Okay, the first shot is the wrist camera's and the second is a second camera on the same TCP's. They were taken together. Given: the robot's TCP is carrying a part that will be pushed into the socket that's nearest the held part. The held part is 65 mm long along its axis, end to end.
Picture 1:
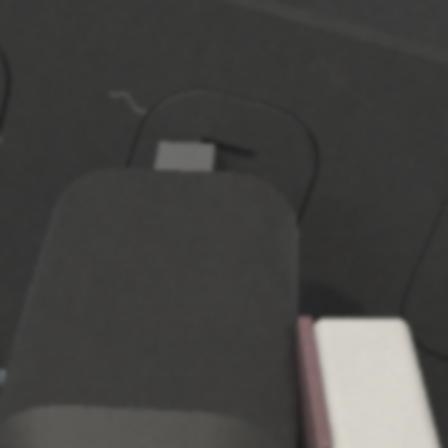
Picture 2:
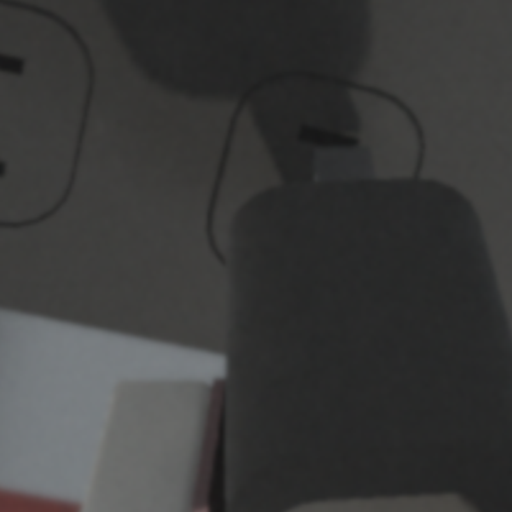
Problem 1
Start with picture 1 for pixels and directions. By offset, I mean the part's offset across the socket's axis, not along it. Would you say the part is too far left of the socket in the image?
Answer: Yes

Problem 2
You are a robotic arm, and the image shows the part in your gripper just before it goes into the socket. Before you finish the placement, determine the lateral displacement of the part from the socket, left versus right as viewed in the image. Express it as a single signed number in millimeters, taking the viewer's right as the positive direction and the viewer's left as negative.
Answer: -3.1 mm

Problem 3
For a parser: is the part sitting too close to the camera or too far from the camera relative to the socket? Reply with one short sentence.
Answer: It is too close to the camera.

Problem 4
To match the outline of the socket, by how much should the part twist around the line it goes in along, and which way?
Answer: Clockwise, 16°.

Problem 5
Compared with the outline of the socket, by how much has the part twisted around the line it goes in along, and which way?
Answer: Anticlockwise, 16°.

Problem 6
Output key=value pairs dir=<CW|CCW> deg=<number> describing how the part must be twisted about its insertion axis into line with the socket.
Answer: dir=CW deg=16

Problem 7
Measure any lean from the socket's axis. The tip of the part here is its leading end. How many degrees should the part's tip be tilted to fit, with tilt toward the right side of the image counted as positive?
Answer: -3°
